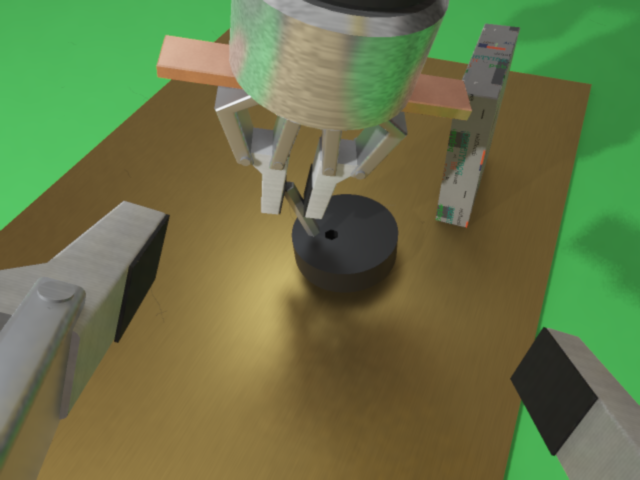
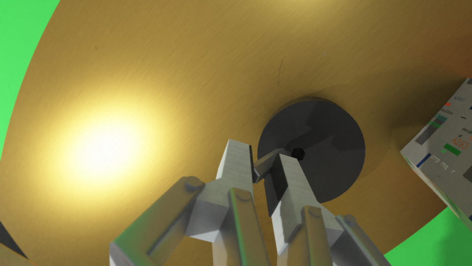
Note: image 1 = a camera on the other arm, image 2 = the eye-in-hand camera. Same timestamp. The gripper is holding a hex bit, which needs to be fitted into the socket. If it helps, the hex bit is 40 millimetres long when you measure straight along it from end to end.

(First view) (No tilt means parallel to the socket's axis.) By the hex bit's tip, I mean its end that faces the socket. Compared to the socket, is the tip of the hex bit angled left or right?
Right.

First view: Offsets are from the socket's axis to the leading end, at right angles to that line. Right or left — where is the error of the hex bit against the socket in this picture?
Left

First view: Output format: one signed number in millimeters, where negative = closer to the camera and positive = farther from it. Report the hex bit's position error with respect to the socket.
-1
